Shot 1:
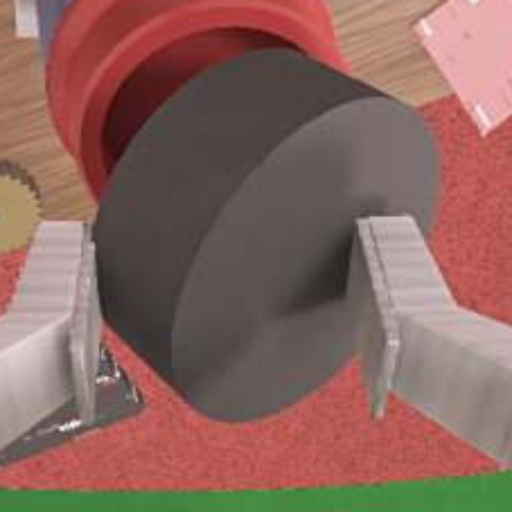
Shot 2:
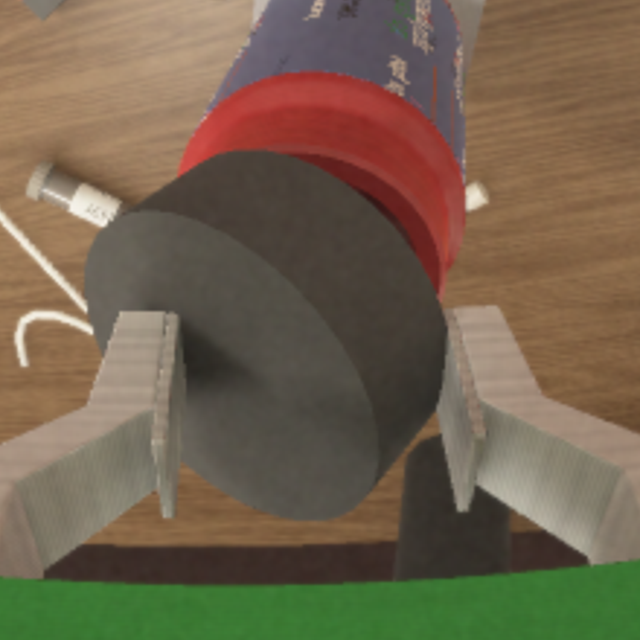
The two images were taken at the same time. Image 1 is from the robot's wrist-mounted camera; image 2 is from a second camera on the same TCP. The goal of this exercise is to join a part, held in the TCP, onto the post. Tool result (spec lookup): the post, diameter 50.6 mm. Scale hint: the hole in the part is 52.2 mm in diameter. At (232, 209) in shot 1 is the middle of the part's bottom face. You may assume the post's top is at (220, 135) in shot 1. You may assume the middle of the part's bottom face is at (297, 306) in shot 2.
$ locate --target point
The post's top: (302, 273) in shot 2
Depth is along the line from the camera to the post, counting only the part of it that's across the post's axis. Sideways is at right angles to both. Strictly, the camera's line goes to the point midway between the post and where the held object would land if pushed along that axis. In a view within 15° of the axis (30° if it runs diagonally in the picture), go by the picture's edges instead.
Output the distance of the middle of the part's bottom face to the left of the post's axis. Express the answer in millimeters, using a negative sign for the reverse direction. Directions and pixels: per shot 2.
-0.5
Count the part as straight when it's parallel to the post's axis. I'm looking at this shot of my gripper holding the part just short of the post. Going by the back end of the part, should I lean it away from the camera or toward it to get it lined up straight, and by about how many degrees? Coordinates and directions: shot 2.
Toward the camera, 7°
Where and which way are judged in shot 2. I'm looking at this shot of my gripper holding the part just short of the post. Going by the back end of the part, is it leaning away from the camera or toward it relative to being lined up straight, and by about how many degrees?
Away from the camera, 7°
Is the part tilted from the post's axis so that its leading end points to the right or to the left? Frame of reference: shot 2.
Right
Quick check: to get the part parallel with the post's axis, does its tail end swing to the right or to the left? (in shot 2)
Right
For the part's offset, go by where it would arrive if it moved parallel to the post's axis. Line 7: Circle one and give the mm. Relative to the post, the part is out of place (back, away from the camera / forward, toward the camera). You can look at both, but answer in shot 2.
Forward, toward the camera, 4.8 mm
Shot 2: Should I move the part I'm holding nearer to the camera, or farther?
I should move it farther.
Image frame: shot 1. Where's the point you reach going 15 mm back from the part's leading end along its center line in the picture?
(296, 254)
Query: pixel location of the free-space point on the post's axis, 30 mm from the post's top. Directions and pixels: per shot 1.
(267, 244)
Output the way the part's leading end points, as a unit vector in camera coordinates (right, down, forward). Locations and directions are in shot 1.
[-0.61, -0.38, 0.69]
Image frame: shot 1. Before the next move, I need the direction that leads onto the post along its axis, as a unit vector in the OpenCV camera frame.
[-0.20, -0.50, 0.84]
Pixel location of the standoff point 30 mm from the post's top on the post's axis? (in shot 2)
(272, 390)
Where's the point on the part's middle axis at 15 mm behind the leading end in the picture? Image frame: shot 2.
(239, 358)
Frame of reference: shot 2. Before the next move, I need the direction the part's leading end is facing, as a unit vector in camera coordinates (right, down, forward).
[0.59, -0.45, 0.67]
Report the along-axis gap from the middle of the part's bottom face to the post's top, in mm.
14.9
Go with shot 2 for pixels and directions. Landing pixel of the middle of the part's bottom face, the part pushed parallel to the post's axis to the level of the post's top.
(311, 253)
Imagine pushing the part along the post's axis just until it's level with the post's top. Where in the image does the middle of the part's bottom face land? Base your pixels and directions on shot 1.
(212, 159)
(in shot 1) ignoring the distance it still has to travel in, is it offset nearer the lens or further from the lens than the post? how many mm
further from the lens, 3.9 mm
